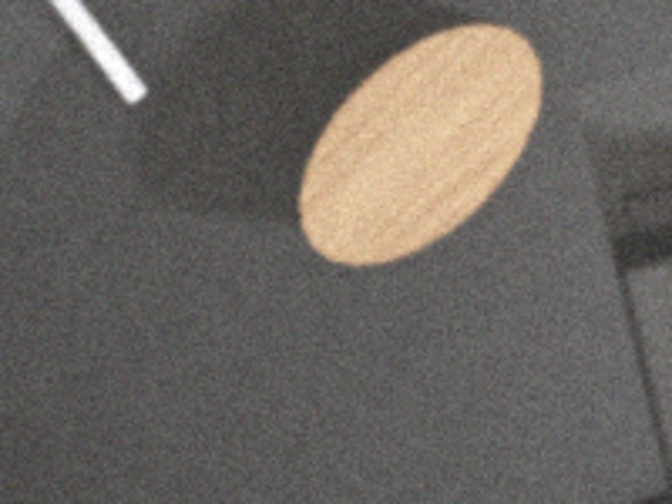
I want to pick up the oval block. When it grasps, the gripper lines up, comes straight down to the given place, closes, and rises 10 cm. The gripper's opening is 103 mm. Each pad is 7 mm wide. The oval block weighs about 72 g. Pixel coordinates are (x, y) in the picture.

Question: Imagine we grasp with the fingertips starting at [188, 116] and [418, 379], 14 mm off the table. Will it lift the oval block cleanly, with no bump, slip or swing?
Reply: No.
